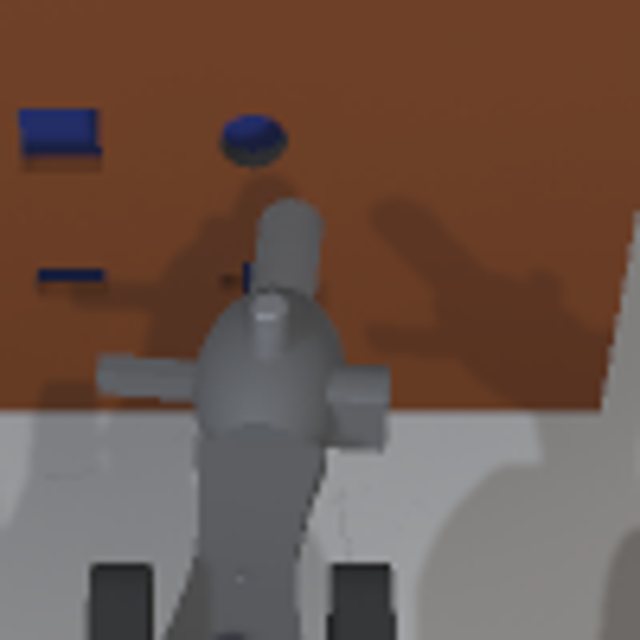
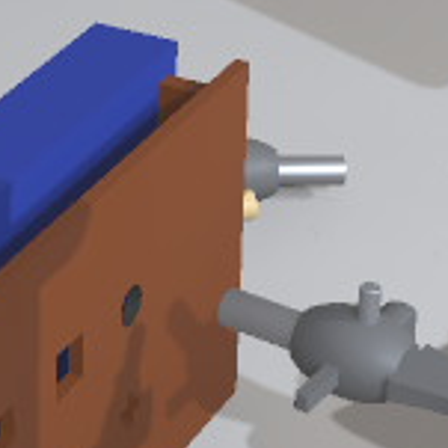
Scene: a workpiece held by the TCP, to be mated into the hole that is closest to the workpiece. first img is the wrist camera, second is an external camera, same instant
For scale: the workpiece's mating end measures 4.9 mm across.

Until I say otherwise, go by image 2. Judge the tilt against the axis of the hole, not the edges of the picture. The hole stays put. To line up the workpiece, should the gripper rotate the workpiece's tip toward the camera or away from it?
Rotate the tip 5° toward the camera.
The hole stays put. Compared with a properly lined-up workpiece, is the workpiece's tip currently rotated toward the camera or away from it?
The tip is rotated 5° away from the camera.
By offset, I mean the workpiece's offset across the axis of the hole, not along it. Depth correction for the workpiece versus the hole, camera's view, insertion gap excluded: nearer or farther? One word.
nearer
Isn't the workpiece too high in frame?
Yes
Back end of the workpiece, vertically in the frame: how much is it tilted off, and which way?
4°, down
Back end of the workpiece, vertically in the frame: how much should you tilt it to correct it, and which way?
4°, up
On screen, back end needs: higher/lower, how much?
Higher, 4°
